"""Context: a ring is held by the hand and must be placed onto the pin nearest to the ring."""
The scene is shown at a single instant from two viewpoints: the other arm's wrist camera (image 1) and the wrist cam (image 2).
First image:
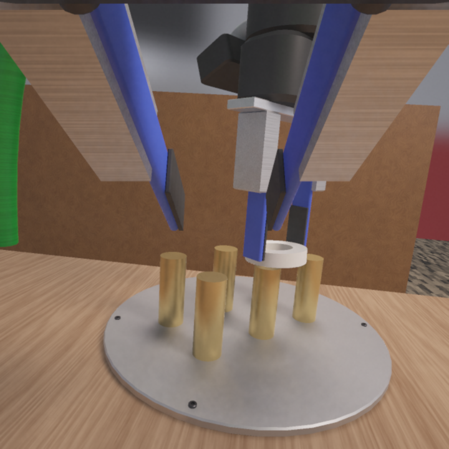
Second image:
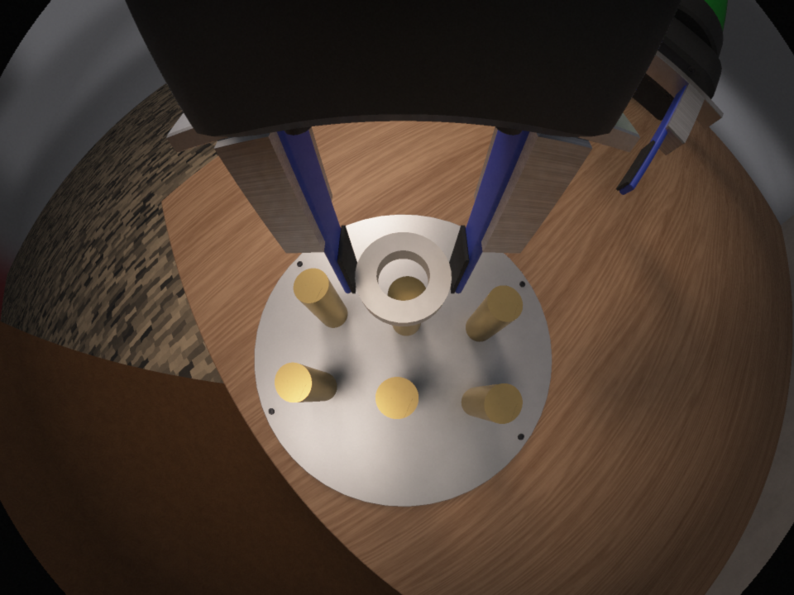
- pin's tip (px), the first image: (267, 265)
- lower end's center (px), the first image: (275, 259)
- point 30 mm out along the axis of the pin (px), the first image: (271, 229)
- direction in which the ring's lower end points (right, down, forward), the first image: [-0.02, 0.99, 0.15]
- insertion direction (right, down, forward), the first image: [-0.07, 0.98, 0.20]
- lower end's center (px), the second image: (403, 281)
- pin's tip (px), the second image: (407, 294)
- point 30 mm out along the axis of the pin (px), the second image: (408, 271)
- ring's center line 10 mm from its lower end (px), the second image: (403, 275)
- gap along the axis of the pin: 0.0059 m
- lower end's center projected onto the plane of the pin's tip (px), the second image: (403, 285)
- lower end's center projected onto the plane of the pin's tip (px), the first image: (274, 266)
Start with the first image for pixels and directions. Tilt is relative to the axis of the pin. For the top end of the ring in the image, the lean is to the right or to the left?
left
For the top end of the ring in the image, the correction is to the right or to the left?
right
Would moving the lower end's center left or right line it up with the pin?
left
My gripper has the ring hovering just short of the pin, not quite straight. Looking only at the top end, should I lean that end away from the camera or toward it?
Toward the camera.
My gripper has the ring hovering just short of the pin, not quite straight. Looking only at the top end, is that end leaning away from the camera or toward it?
Away from the camera.
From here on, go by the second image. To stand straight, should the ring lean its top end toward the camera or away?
away
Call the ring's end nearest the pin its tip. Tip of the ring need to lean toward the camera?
Yes
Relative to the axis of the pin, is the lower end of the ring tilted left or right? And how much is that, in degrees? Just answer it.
0 degrees
